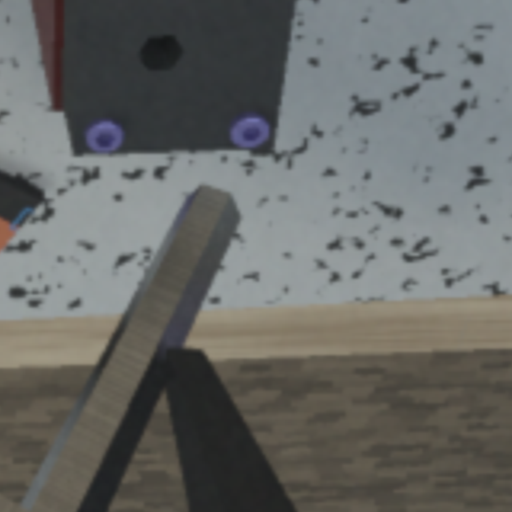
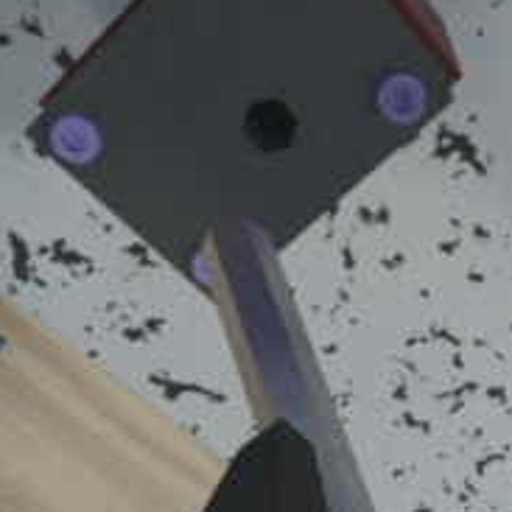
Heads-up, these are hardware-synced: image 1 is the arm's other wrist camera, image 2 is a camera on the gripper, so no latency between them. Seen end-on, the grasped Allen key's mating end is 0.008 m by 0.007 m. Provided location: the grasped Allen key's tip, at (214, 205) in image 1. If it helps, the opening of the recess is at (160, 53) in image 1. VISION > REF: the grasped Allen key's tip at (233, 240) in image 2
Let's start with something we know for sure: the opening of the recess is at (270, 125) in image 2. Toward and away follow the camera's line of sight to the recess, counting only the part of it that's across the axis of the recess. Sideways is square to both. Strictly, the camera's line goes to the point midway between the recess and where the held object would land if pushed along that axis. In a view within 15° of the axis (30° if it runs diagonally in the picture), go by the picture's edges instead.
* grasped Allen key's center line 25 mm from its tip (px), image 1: (154, 326)
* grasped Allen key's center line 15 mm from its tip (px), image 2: (270, 345)
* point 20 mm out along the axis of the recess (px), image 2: (255, 170)
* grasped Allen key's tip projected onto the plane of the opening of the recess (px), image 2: (267, 137)
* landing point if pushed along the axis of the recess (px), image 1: (156, 46)

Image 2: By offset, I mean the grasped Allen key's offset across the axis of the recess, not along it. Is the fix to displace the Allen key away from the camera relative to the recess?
No

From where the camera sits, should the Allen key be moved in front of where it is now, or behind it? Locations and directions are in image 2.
in front

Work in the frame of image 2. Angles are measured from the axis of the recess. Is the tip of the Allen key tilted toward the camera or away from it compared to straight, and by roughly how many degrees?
Toward the camera, 17°

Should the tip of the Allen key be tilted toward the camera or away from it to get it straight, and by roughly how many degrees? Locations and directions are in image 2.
Away from the camera, 17°

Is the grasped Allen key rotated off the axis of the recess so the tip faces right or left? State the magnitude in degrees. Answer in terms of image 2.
27 degrees left

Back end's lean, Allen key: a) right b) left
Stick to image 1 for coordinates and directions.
b
